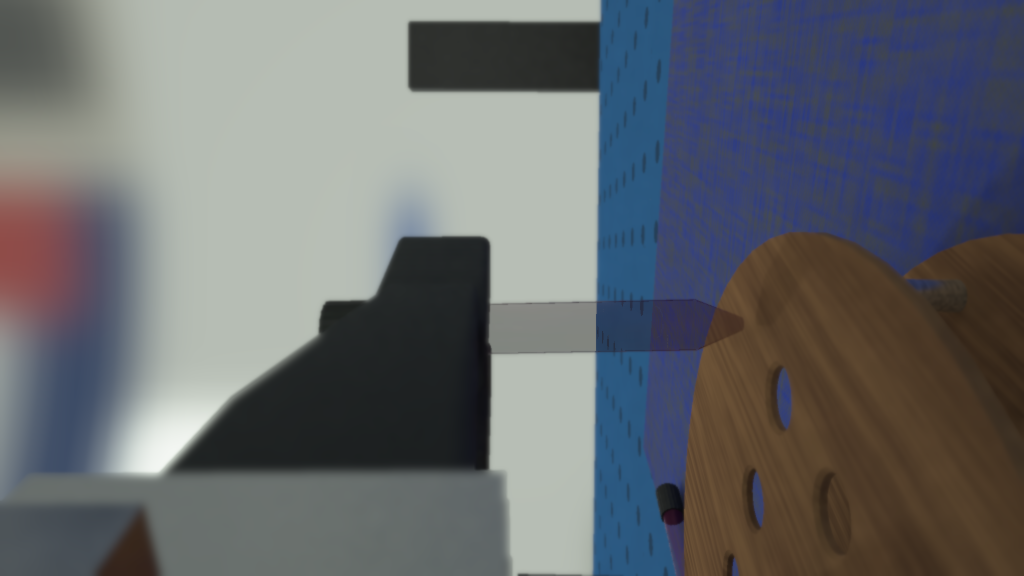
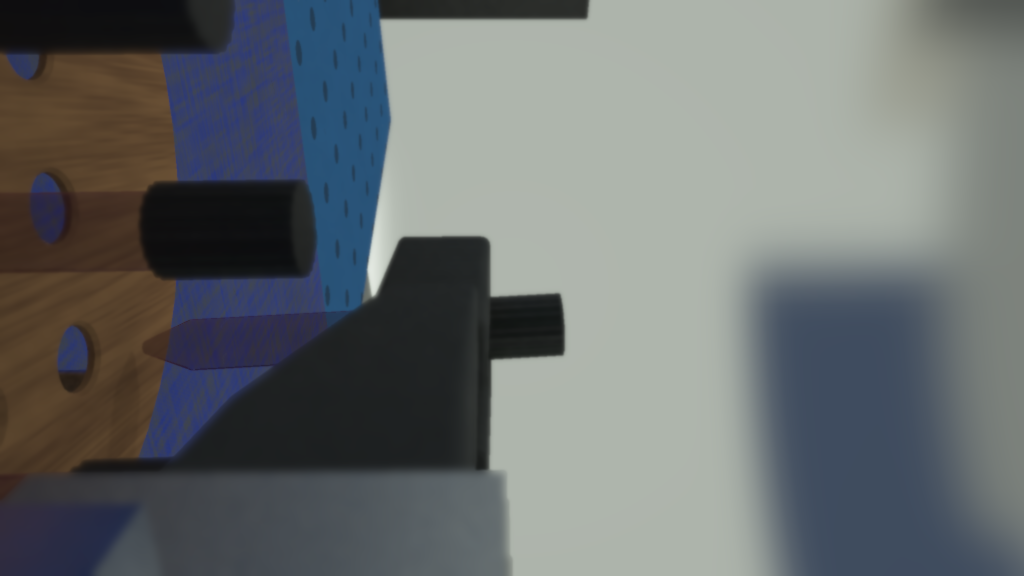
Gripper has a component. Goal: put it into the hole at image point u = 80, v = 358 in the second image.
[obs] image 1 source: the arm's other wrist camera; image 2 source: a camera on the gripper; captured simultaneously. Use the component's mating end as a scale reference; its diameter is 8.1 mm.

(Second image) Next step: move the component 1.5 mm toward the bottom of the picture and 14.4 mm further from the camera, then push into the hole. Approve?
Not yet. That move goes the wrong way. Shift the component 1.5 mm toward the bottom of the picture and 14.4 mm nearer to the camera. Then slide it straight in.

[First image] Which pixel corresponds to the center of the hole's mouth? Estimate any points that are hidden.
(777, 397)

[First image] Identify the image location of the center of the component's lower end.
(742, 323)

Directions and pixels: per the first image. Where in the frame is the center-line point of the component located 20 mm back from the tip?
(614, 326)

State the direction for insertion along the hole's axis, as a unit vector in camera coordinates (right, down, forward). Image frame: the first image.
[1.00, 0.01, -0.02]

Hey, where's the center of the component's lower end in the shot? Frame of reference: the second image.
(145, 347)

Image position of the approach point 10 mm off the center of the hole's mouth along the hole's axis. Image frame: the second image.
(155, 357)

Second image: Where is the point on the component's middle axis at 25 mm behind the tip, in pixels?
(305, 338)

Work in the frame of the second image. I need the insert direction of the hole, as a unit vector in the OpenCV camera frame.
[-1.00, 0.02, -0.05]

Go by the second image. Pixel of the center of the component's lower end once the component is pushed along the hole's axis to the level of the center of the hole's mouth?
(132, 347)

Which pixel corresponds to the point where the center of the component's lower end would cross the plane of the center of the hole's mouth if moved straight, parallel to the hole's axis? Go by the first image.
(754, 323)

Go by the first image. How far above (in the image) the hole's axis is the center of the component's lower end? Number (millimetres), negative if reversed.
11.0

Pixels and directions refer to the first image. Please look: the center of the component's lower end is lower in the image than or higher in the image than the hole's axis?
Higher
